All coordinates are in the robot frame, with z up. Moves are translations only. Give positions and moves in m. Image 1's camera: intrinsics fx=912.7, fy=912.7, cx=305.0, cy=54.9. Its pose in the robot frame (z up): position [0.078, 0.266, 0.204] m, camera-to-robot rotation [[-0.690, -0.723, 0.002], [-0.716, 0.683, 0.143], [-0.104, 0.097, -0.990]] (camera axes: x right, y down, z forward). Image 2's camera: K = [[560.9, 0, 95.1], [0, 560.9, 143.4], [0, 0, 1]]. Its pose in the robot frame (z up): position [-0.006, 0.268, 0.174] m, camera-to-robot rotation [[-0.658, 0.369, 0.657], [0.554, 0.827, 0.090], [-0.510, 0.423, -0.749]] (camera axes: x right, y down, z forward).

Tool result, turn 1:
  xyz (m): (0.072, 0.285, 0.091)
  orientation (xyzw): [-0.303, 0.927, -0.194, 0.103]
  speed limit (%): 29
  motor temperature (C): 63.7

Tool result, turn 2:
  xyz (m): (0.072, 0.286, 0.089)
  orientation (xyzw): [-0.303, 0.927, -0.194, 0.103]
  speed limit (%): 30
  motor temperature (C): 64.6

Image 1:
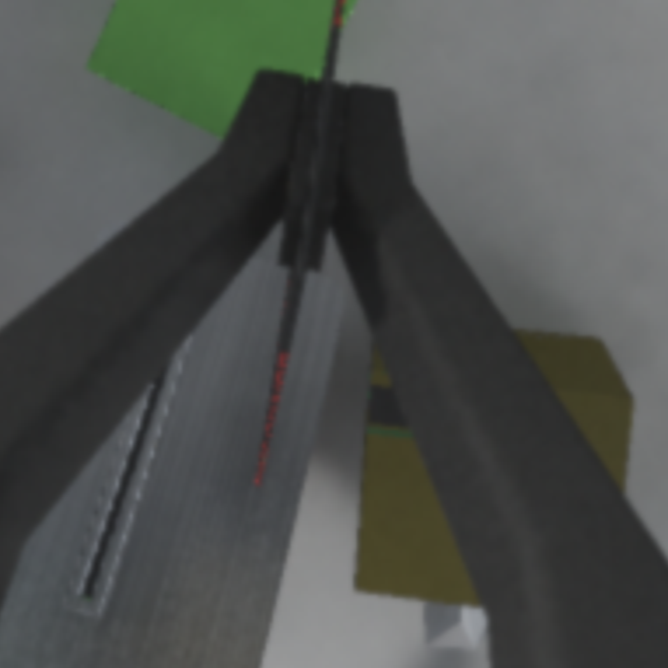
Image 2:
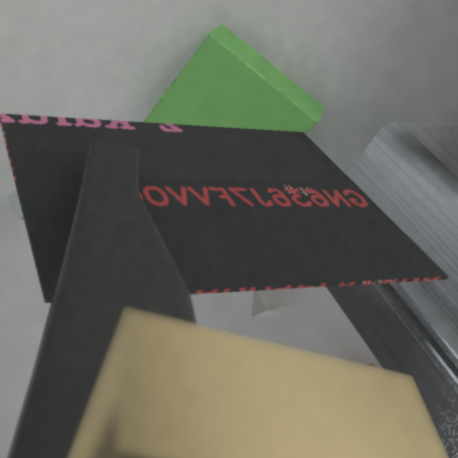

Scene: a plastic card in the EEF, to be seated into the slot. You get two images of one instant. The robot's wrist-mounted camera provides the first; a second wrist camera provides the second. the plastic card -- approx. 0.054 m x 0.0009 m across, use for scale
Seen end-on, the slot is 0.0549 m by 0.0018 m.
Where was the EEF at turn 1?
(0.072, 0.285, 0.091)

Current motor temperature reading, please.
64.6 C
